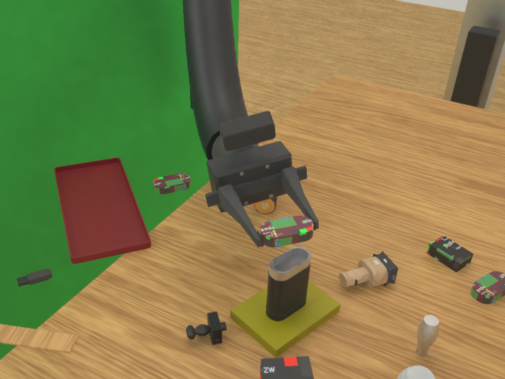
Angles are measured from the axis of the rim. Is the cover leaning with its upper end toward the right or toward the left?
Its upper end is leaning toward the left.

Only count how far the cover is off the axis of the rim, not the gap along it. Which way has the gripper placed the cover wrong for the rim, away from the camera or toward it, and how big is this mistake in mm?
Away from the camera, 10.6 mm.

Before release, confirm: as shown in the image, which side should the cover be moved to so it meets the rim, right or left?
Right

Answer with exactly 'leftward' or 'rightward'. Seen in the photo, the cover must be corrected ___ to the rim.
rightward

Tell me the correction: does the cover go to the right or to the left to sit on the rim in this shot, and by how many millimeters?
To the right, 6.6 millimeters

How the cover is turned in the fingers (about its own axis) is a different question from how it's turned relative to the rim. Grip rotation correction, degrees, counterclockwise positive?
+2°

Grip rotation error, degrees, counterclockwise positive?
-2°

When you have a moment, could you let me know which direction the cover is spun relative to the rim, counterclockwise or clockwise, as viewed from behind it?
Clockwise

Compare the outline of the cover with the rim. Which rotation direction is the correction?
Counterclockwise

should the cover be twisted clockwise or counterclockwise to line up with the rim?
counterclockwise
